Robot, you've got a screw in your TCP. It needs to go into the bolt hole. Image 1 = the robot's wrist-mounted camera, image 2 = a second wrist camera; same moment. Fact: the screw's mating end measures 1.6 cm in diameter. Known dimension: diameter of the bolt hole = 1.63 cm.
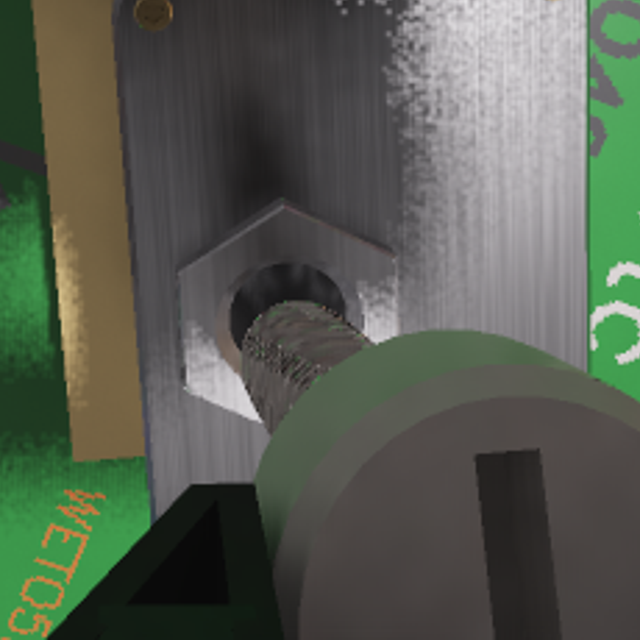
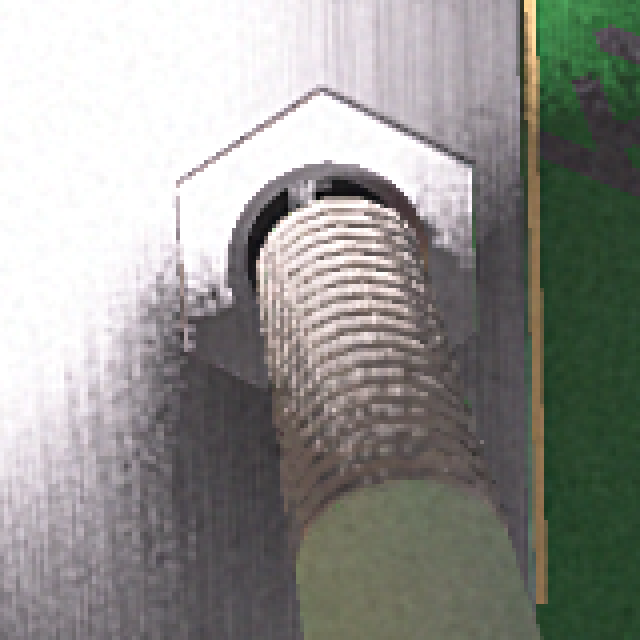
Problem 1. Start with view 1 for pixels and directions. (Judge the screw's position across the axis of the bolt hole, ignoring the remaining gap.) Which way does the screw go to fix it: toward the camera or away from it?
Toward the camera, 1.0 mm.
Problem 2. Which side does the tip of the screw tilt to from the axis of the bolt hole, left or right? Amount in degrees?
Left, 5°
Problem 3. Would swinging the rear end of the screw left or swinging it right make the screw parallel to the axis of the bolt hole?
Left
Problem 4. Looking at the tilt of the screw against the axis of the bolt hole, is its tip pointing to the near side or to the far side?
Far side
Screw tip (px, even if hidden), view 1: [298, 360]
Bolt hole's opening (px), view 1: [290, 325]
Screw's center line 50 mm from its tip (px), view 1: [382, 460]
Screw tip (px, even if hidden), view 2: [337, 265]
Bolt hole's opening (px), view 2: [327, 260]
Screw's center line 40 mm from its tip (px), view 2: [396, 534]
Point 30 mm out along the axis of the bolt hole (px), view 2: [370, 332]
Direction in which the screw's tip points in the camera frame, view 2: [0.03, -0.48, 0.88]
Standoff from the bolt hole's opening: 7.8 mm
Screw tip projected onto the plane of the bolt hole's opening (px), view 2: [327, 250]
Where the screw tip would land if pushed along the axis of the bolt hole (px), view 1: [290, 332]
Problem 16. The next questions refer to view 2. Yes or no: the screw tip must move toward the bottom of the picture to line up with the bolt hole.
Yes
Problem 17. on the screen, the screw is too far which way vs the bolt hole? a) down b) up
b
